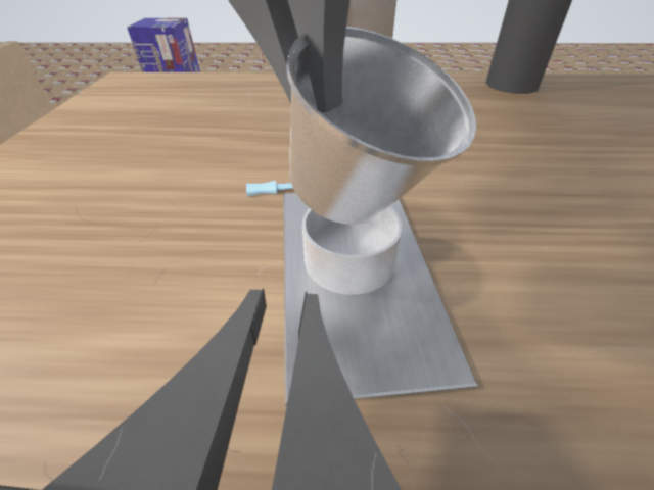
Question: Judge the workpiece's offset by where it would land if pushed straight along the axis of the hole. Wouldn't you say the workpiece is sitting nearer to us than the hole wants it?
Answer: Yes
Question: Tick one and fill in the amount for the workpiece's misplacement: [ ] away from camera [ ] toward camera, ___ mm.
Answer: Toward camera, 11.2 mm
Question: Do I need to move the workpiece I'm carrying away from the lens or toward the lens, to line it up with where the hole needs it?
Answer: I need to move it away from the lens.
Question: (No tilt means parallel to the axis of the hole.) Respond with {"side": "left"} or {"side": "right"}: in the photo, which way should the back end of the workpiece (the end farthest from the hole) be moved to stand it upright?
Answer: {"side": "left"}
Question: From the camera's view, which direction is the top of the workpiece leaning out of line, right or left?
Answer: Right
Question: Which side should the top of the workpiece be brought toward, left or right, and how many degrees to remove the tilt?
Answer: Left, 18°
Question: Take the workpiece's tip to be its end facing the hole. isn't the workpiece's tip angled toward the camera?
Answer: no
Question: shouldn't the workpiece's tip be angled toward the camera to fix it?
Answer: yes
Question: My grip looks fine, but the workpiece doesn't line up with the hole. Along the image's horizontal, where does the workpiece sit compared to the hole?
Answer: To the left of it.
